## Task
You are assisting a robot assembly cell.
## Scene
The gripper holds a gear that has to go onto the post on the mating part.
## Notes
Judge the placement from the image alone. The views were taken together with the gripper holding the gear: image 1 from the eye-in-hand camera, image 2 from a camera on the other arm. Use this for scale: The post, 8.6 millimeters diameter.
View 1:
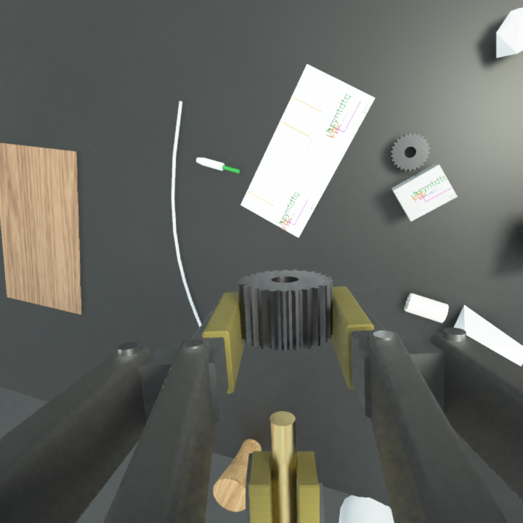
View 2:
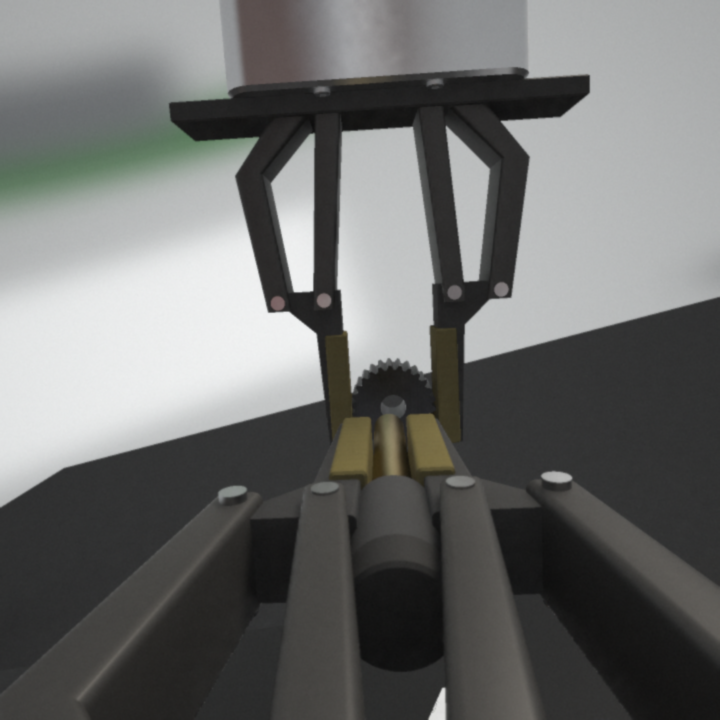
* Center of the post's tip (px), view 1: (282, 418)
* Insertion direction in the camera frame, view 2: [-0.04, 0.15, -0.99]

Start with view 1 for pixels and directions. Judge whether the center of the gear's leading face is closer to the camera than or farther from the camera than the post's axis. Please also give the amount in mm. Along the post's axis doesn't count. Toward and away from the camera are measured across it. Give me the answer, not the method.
Farther, 1.3 mm

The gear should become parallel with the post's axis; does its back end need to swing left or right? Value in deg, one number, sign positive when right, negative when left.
0
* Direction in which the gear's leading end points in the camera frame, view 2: [-0.04, 0.15, -0.99]

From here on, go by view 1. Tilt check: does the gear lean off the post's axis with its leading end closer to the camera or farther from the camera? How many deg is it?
0 deg
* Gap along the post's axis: 30.0 mm
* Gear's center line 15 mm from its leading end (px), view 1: (285, 287)

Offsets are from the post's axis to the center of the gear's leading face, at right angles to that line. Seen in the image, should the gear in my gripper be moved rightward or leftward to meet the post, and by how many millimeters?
Leftward, 1.8 mm

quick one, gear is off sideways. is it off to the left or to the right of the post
to the right
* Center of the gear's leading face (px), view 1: (286, 332)
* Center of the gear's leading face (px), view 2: (393, 407)
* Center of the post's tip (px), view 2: (389, 428)
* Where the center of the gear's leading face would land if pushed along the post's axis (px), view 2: (395, 432)
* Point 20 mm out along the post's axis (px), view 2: (388, 411)
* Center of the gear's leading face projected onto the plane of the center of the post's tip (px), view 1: (287, 416)
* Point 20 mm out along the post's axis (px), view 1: (281, 362)
